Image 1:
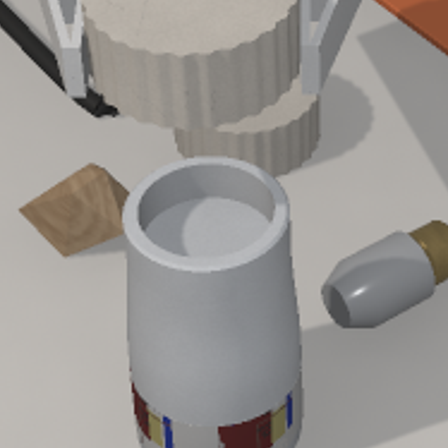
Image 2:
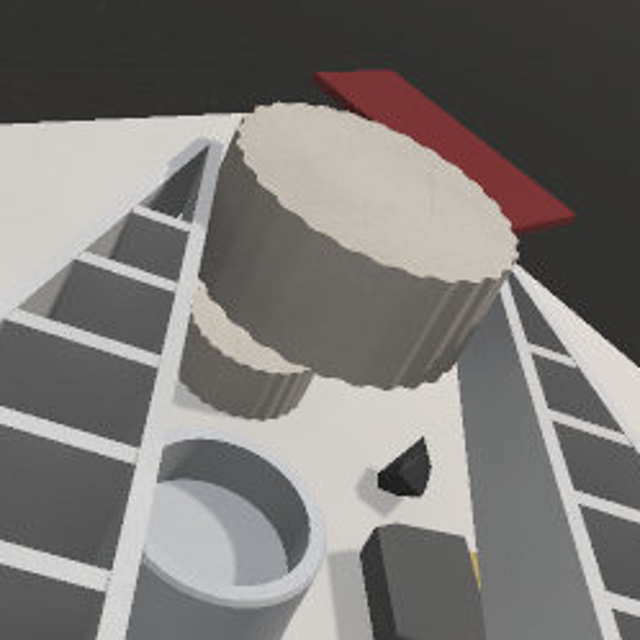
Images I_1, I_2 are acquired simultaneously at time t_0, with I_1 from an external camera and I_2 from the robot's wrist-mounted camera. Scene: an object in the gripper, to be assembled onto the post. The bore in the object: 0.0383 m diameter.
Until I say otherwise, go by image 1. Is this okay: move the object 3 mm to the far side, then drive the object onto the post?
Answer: Yes. It's already straight, so go ahead.
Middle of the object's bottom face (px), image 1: (196, 60)
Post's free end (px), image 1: (206, 209)
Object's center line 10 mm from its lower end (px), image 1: (193, 21)
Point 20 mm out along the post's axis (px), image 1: (202, 141)
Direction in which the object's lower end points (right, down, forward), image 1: [0.00, 0.76, 0.65]
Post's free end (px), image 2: (224, 507)
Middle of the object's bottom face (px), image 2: (328, 287)
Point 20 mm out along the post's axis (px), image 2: (267, 422)
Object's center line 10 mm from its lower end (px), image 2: (355, 234)
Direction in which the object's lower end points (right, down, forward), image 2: [-0.40, 0.80, 0.45]
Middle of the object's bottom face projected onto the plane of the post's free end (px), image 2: (225, 492)
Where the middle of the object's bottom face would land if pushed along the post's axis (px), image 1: (206, 219)

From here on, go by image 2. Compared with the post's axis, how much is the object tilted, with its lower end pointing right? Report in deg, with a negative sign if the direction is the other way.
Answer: 0
